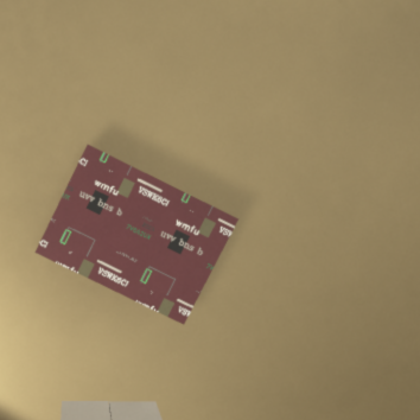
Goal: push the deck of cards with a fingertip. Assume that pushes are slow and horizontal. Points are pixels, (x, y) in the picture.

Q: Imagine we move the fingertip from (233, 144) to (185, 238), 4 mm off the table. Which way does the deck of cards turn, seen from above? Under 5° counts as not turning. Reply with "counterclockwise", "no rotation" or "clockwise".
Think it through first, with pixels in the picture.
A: In the picture, it goes mostly down.
The center of mass is at (134, 234).
The push's line passes right of the center of mass.
Pushing down, right of the center of mass, turns it clockwise.
Answer: clockwise
